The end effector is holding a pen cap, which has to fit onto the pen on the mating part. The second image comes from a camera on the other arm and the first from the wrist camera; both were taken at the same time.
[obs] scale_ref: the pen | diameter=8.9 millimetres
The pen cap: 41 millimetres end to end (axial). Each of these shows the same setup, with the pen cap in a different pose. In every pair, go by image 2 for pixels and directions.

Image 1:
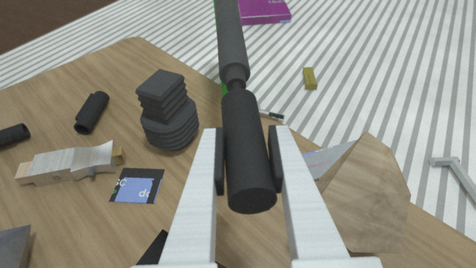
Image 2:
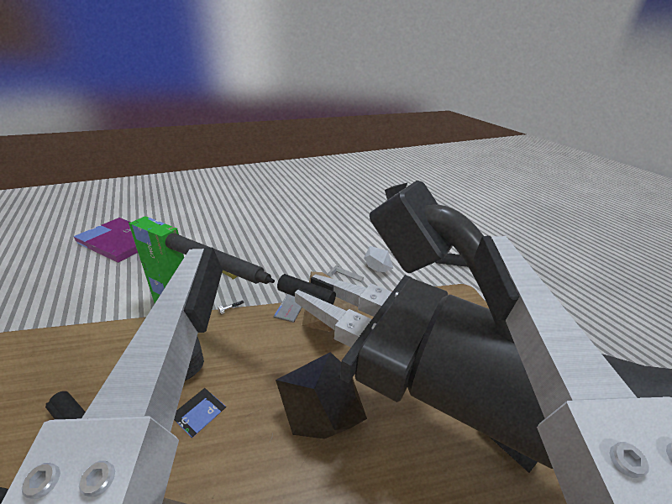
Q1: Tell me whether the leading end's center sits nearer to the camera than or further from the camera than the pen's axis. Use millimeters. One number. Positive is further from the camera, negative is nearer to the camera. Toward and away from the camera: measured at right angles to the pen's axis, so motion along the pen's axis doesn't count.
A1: -1.7

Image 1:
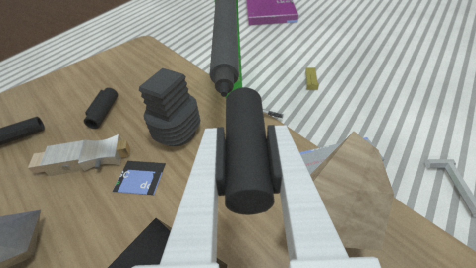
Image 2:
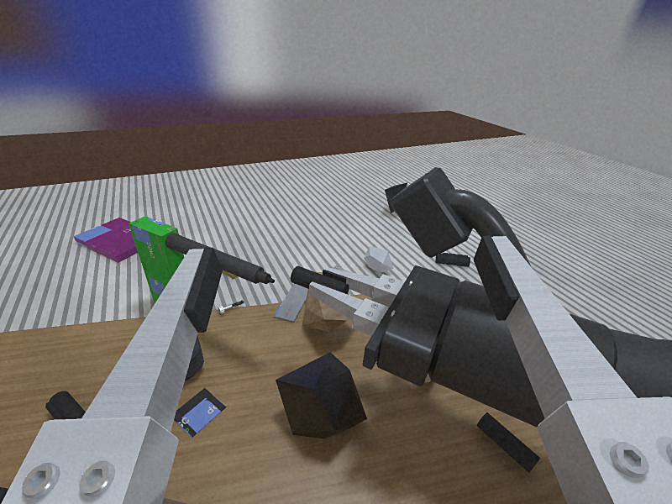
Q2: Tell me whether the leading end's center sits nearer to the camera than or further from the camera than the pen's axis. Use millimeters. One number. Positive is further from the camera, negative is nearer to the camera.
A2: 0.7

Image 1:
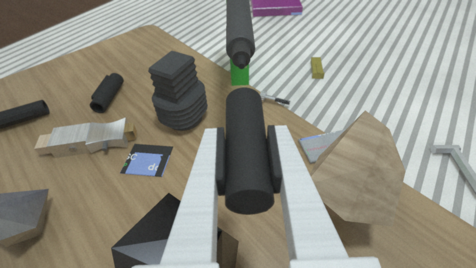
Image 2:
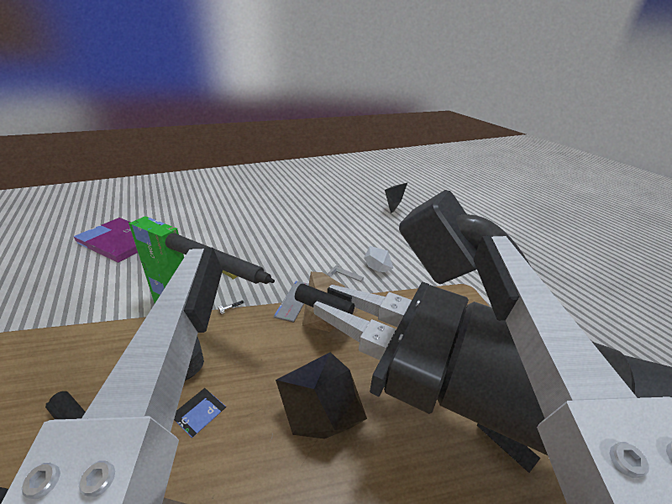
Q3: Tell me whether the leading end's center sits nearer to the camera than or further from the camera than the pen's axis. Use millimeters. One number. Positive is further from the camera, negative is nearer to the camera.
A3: 0.0

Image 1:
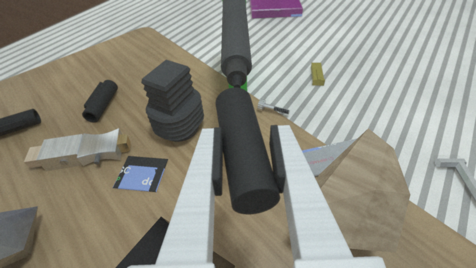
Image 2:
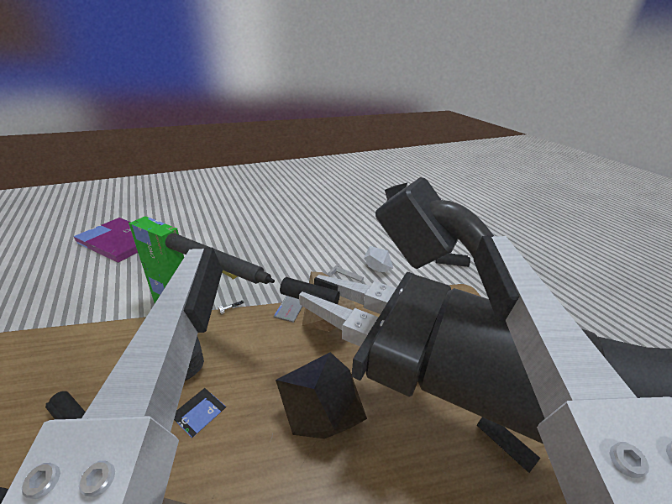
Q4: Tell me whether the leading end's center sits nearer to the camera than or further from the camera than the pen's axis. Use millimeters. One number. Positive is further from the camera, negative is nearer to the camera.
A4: -2.3

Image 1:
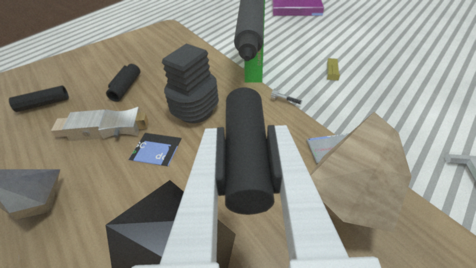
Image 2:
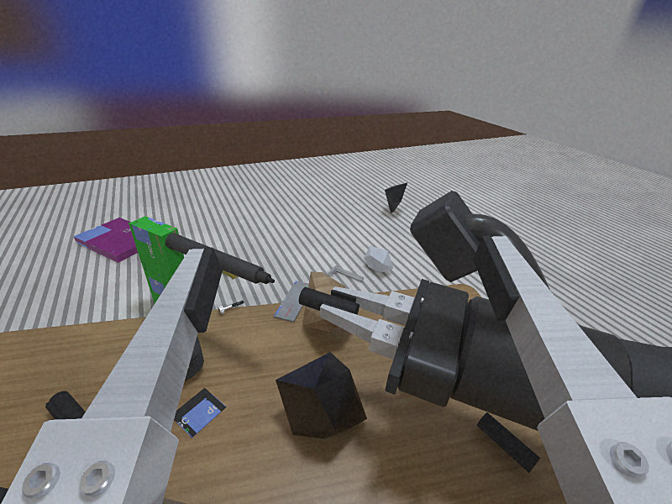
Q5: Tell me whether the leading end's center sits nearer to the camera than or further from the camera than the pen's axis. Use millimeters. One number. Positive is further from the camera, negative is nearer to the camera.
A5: 1.4
